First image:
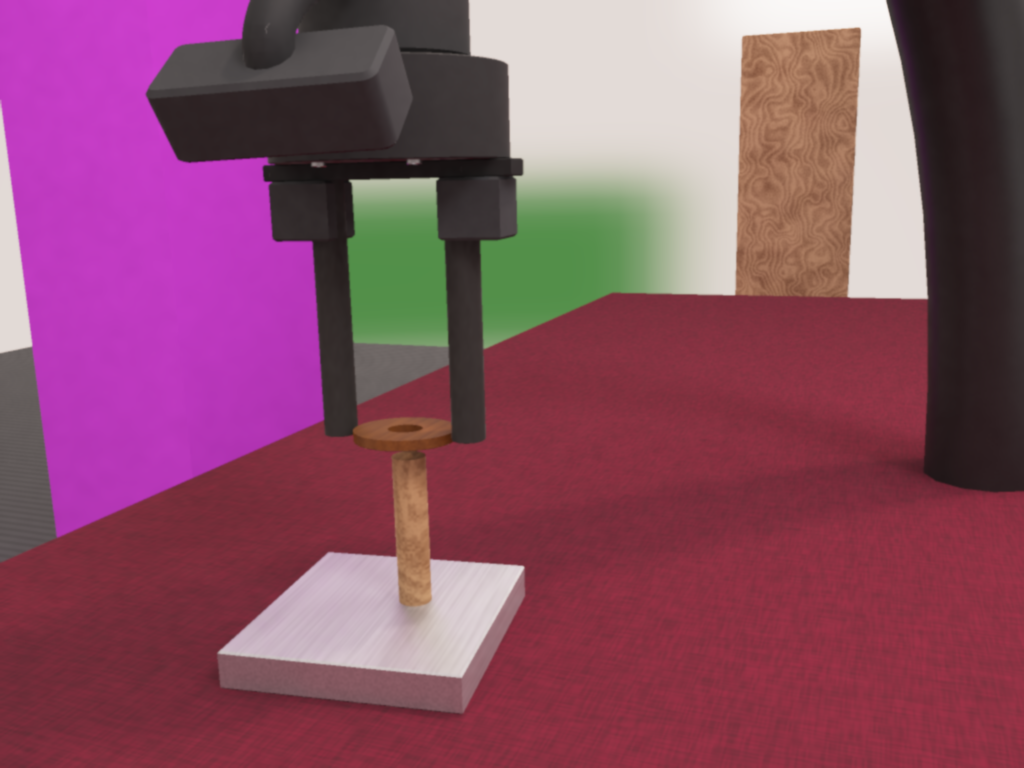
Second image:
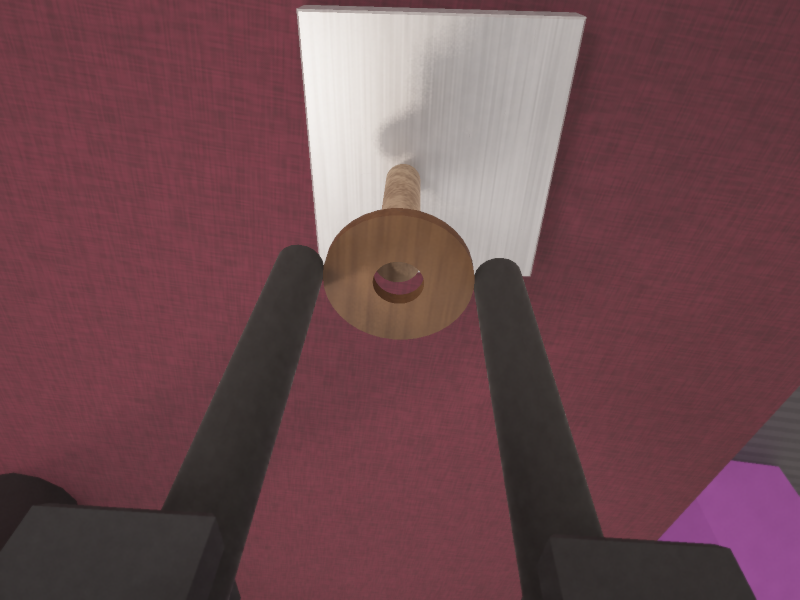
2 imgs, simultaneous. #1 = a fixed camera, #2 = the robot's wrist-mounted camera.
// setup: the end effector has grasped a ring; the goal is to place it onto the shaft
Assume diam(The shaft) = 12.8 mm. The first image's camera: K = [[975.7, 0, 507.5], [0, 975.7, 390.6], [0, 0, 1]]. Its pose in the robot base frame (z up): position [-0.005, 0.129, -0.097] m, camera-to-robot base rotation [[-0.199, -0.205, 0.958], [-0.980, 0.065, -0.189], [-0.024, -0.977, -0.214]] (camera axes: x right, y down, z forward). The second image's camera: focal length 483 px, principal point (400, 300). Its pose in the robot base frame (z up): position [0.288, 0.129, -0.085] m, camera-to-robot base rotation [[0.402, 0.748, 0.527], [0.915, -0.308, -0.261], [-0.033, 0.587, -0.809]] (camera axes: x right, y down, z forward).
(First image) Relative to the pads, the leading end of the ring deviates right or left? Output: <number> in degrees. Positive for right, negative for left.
0

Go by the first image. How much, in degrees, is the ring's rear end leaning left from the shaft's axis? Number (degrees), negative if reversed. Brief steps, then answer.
Leading end at (405, 439)
10 mm back along its center line: (404, 412)
If it were straight, that would be at (404, 413)
The difference has a component of 0.4 px right
At about 2.7 px/mm, that's 0.4 / 2.7 = 0.1 mm
Its rear end leans asin(0.1 / 10) = 1° that way, so its leading end points left
Answer: -1

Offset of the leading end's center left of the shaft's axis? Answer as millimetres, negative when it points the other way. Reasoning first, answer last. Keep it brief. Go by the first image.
Leading end at (405, 439), shaft at (408, 455)
Gap along the axis ≈ 6.6 mm
Pushed straight on, it lands at (406, 455)
Its miss has a component of 2.2 px left
Scale that way ≈ 2.67 px/mm
Offset = 2.2 / 2.67 = 0.8 mm
Answer: 0.8

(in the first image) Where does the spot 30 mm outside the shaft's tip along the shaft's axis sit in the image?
(404, 377)

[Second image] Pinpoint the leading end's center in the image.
(398, 274)

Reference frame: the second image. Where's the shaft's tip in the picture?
(397, 262)

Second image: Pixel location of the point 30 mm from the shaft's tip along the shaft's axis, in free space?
(392, 333)

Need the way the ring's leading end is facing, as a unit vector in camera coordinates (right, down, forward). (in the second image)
[0.04, -0.61, 0.79]

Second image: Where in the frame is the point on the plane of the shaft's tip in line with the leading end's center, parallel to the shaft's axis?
(399, 261)
